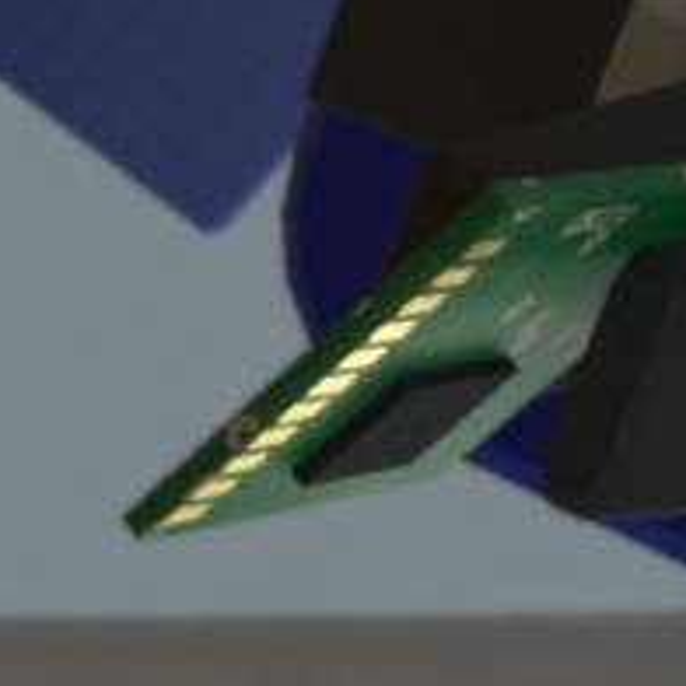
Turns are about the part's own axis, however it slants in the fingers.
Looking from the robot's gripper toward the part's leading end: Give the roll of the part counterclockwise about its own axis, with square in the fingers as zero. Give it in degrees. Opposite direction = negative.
28
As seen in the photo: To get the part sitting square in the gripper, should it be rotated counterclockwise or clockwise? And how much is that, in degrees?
28° counterclockwise
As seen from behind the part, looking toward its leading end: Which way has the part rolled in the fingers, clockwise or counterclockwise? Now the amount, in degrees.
28° counterclockwise
